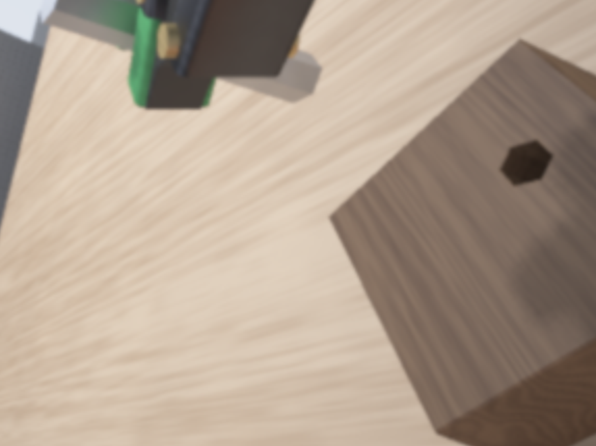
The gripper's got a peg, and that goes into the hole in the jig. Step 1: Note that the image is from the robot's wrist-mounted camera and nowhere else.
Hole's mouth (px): [525, 162]
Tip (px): [302, 78]
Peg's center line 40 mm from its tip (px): [105, 13]
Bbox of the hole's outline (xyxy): [500, 140, 551, 185]
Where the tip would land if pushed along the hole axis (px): [531, 181]
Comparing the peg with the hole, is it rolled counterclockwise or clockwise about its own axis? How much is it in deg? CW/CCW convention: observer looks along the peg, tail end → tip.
Clockwise, 1°
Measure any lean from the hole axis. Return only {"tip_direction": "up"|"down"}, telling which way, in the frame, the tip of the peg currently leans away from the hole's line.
{"tip_direction": "up"}
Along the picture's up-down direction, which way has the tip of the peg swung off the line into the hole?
Upward
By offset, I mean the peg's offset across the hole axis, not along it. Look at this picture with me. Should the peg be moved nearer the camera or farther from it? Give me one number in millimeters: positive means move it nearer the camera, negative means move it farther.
-3.3 mm
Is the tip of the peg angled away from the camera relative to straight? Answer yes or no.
yes
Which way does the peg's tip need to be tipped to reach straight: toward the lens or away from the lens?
Toward the lens, by 6°.
